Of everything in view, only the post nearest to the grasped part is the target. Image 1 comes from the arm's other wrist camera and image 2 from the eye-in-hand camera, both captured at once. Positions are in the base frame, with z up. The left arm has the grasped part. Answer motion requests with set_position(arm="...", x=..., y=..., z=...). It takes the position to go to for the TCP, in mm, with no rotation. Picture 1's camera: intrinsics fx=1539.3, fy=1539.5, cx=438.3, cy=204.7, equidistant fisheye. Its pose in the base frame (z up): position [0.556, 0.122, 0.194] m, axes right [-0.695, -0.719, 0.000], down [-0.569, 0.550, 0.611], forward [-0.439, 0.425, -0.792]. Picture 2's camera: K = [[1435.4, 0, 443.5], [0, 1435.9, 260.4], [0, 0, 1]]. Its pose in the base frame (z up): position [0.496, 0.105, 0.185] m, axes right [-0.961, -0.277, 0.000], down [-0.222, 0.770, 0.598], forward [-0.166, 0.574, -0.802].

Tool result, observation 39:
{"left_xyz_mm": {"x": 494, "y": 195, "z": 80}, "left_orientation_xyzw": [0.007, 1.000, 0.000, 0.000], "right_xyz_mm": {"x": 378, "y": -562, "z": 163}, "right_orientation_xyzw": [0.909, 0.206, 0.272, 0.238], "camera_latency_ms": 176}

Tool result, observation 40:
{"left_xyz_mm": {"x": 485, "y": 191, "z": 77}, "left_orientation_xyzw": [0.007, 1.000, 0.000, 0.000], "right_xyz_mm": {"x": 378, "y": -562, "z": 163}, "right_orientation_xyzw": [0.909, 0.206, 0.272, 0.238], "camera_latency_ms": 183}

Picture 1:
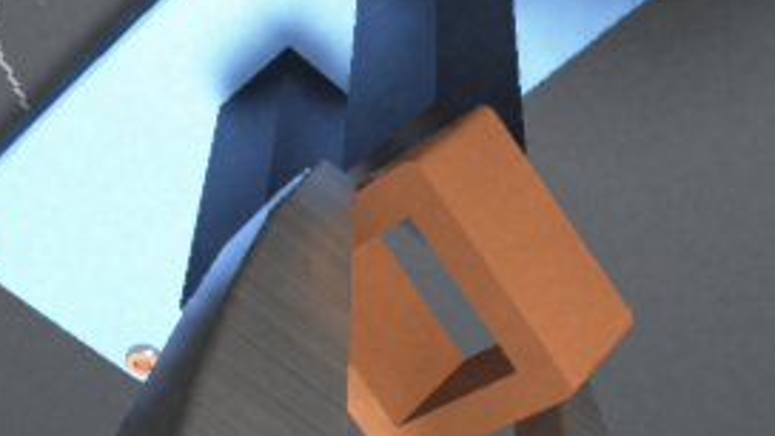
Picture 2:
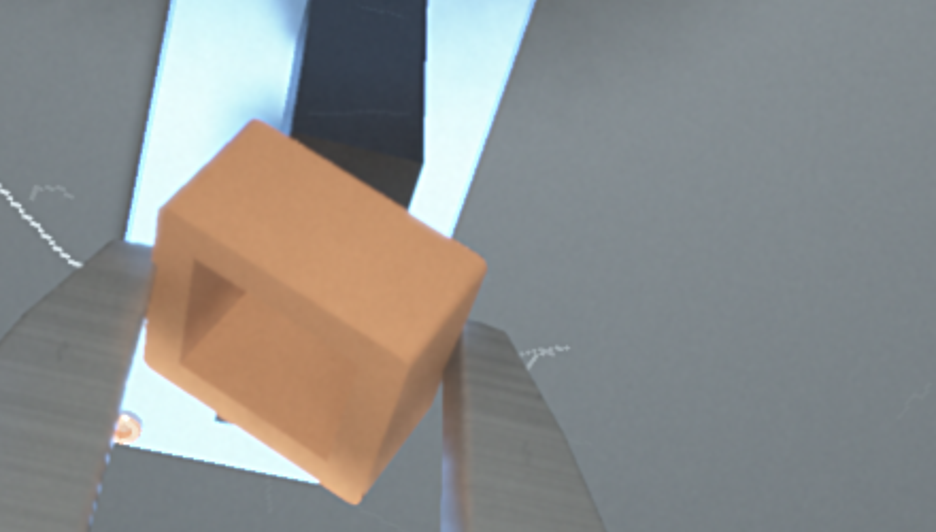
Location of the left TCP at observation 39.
{"x": 494, "y": 195, "z": 80}
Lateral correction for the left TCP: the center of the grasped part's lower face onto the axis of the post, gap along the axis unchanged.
set_position(arm="left", x=485, y=196, z=77)
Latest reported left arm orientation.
[0.007, 1.000, 0.000, 0.000]
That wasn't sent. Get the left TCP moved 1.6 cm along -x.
set_position(arm="left", x=469, y=191, z=77)
